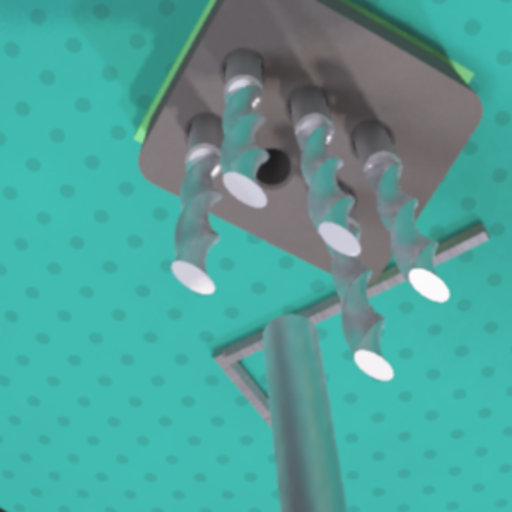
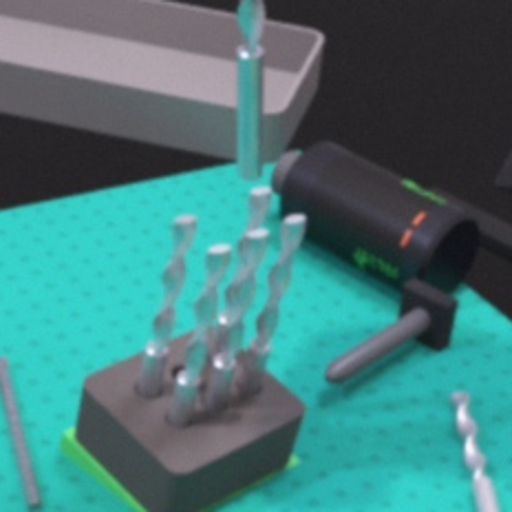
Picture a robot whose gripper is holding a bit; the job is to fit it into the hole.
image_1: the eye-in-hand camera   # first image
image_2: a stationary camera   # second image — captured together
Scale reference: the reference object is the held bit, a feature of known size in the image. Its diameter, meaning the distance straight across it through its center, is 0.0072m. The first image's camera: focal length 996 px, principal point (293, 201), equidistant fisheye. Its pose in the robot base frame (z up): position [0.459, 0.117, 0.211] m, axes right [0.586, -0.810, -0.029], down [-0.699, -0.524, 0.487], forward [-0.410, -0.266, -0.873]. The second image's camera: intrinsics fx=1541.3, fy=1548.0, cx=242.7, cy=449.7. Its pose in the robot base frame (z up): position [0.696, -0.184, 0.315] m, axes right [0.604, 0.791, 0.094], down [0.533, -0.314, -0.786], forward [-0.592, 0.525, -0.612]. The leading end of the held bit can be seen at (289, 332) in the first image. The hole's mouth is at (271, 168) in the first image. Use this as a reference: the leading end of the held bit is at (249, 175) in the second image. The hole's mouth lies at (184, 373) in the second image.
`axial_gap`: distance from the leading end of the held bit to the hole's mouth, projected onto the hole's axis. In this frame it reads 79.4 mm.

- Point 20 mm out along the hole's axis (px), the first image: (275, 203)
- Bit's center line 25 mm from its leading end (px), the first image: (309, 474)
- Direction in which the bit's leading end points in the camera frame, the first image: [-0.09, -0.54, 0.84]
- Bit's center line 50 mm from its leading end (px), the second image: (250, 14)
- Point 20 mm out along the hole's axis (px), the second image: (195, 326)
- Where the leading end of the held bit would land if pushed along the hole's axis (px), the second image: (200, 378)
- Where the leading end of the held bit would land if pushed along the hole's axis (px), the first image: (271, 143)
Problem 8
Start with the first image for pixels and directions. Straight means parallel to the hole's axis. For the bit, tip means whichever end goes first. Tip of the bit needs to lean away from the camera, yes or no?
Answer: Yes
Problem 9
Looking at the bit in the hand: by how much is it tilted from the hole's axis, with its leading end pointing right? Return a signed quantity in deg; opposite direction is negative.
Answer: -1
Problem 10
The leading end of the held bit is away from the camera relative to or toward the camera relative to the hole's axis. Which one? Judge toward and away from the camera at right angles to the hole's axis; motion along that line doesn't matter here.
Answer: Toward
